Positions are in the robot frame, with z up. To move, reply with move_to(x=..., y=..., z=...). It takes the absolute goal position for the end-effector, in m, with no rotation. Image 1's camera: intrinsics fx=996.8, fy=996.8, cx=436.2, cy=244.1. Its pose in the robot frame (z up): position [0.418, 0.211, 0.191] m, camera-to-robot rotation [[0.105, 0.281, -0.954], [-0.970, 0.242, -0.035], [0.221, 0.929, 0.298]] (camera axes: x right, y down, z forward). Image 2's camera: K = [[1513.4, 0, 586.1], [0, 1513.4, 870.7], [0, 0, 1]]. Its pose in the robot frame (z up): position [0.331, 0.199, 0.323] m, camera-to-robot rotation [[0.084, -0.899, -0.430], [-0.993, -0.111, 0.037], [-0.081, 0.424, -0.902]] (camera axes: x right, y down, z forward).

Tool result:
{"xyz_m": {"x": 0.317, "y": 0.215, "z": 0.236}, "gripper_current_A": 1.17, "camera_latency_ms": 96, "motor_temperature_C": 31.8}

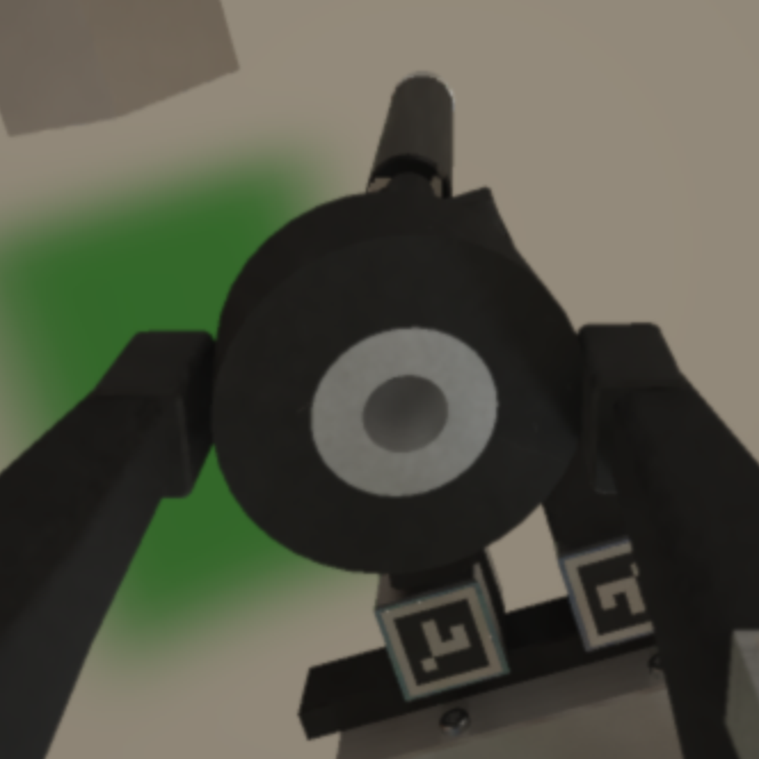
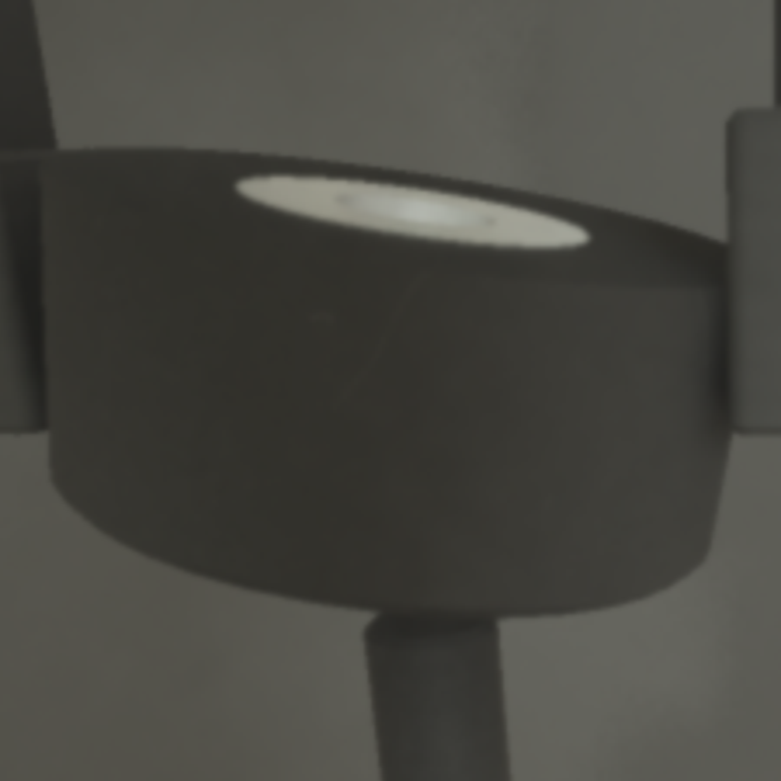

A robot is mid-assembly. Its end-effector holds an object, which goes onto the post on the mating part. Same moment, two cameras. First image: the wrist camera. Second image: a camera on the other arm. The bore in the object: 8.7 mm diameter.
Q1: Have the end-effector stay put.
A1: move_to(x=0.317, y=0.215, z=0.236)
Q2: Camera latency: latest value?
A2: 96 ms
